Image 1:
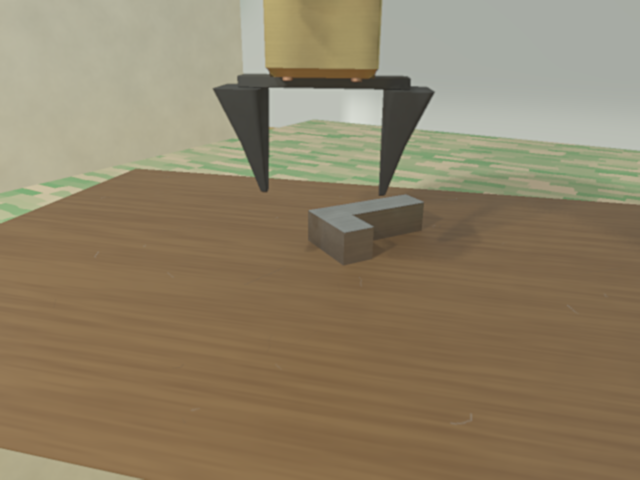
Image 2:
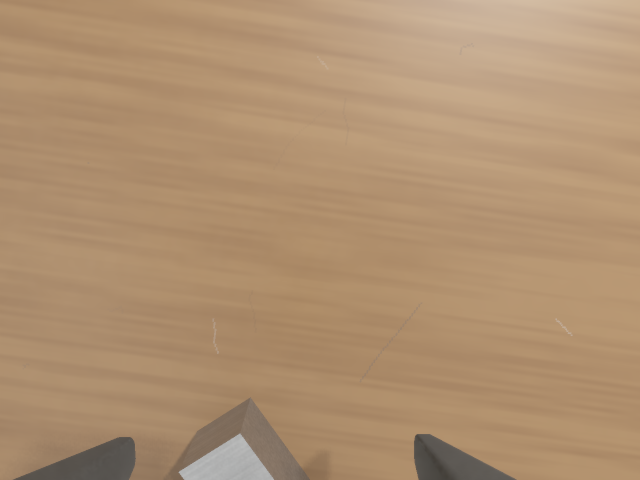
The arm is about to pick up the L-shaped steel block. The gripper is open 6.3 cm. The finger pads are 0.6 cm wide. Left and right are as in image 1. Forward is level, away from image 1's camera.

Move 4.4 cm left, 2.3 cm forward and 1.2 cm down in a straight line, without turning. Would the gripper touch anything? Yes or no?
No
